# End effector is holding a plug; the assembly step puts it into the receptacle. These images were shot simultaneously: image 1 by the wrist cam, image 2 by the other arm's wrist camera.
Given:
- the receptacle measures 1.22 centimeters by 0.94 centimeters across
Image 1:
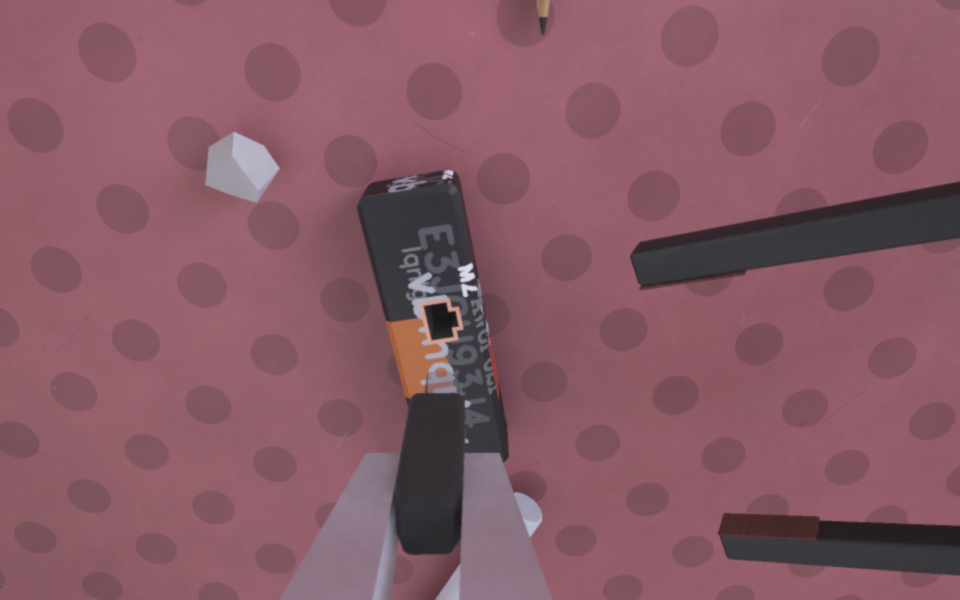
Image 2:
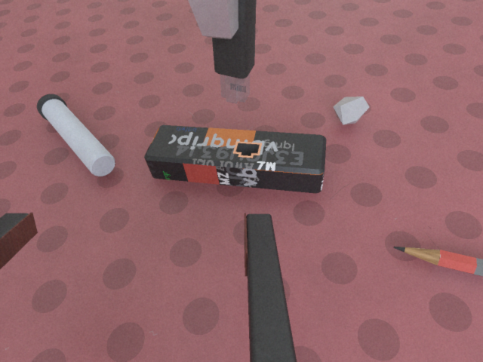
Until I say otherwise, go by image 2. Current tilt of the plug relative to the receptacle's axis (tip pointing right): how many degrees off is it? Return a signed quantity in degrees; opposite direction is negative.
-4

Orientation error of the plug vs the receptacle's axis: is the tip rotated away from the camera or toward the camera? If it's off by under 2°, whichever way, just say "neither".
away

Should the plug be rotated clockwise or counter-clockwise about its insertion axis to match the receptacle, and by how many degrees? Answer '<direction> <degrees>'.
counter-clockwise 10
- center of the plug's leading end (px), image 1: [440, 391]
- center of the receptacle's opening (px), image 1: [438, 321]
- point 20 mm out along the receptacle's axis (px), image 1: [434, 353]
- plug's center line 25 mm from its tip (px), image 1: [435, 441]
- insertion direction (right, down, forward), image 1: [0.00, -0.42, 0.91]
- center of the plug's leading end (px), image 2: [235, 95]
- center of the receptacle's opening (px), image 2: [247, 148]
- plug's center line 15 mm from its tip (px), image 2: [234, 68]
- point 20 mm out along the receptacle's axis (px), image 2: [244, 119]
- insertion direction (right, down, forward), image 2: [0.09, 0.65, 0.76]
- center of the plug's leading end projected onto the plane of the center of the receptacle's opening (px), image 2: [242, 150]
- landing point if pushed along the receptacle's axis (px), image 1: [446, 328]
